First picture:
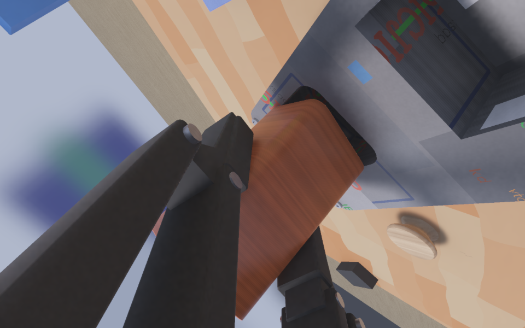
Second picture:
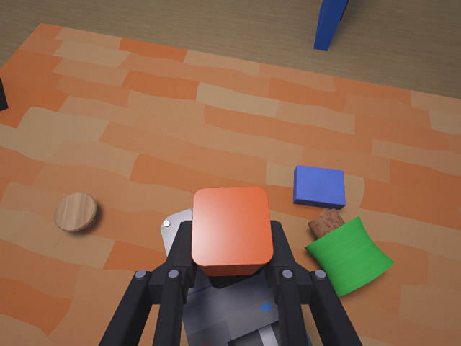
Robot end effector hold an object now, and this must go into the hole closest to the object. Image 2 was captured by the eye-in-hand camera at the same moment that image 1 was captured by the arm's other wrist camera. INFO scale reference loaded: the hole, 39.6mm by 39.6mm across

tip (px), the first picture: [315, 137]
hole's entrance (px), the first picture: [319, 135]
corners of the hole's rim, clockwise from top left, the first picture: [306, 79], [384, 160], [329, 175], [271, 116]
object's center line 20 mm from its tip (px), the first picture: [284, 170]
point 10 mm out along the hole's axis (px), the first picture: [305, 151]
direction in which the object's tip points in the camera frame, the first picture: [0.66, -0.67, 0.33]
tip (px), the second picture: [229, 248]
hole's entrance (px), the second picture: [230, 252]
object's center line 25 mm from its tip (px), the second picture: [230, 241]
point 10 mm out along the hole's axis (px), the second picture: [230, 250]
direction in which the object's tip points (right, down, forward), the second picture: [-0.02, 0.43, 0.90]
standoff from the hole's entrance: 0.6 mm
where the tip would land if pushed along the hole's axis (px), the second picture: [229, 248]
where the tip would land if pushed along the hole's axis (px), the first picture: [316, 136]
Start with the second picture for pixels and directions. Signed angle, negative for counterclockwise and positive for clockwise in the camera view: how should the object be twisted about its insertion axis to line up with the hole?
-18°
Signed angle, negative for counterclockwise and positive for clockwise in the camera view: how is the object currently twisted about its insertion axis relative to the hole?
18°
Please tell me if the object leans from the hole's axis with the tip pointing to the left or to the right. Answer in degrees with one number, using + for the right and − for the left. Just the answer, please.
-1
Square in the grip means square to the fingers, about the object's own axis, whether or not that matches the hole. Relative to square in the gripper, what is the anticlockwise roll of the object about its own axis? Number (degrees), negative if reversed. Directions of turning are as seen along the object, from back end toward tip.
2
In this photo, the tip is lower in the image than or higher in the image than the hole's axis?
higher
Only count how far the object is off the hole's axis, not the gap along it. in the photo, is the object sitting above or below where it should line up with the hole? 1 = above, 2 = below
1
